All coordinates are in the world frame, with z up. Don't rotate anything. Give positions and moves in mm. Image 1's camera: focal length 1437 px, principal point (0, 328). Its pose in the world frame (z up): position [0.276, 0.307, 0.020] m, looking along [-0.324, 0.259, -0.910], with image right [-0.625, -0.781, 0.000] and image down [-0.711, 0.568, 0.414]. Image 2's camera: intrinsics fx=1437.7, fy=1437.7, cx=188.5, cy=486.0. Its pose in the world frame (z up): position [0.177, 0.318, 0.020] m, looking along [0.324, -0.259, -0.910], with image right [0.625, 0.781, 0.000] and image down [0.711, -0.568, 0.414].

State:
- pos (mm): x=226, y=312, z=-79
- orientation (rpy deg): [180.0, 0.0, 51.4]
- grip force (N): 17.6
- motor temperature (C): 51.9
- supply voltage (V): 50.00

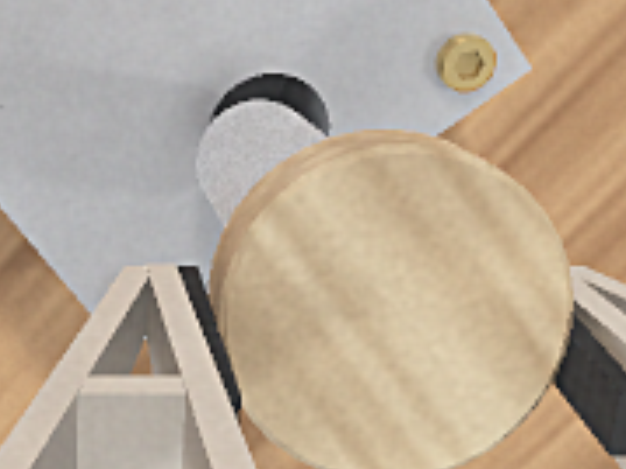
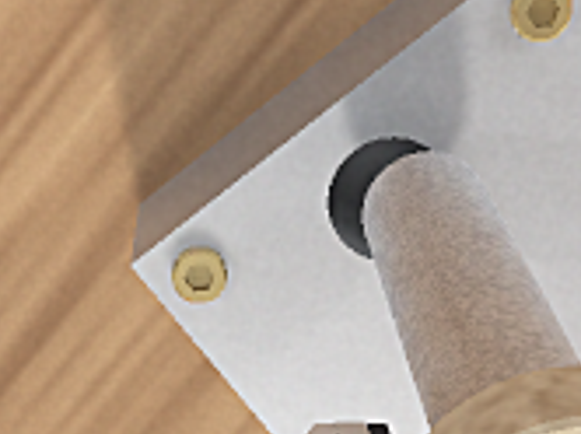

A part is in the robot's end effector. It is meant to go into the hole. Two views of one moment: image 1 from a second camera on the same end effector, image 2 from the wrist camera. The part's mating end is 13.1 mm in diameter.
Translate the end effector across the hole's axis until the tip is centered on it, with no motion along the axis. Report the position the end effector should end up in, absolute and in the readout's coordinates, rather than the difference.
x=225, y=309, z=-79
